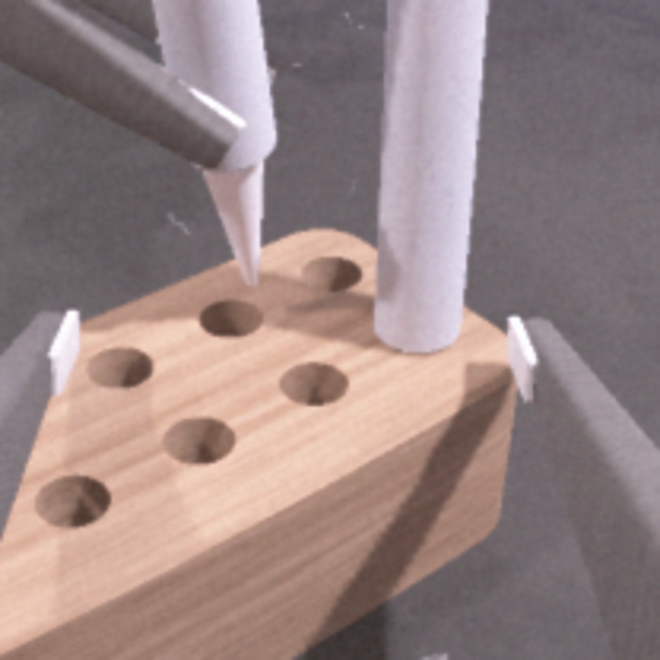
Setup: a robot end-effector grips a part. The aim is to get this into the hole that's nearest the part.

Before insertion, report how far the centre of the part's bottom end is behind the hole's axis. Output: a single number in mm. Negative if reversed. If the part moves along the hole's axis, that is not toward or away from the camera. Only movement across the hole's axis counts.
-0.2

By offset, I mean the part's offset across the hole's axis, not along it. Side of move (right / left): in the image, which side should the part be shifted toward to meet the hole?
Left

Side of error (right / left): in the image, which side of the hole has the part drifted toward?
Right

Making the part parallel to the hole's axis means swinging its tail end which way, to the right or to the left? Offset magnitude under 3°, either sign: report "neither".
Right

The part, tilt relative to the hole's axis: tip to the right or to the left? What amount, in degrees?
6° right

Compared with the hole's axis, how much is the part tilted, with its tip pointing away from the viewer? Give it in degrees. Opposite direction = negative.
9

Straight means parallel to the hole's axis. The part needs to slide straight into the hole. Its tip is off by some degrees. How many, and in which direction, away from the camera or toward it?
9 degrees, away from the camera.
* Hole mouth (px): x=231, y=318
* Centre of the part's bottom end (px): x=252, y=282
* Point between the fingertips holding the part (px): x=250, y=115
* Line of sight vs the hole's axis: 54°
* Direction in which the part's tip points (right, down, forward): [0.10, 0.78, 0.61]
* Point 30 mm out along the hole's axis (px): x=226, y=143
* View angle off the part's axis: 46°
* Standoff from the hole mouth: 6.8 mm
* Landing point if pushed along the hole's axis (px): x=253, y=319
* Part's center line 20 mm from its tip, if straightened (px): x=250, y=164
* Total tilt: 11°
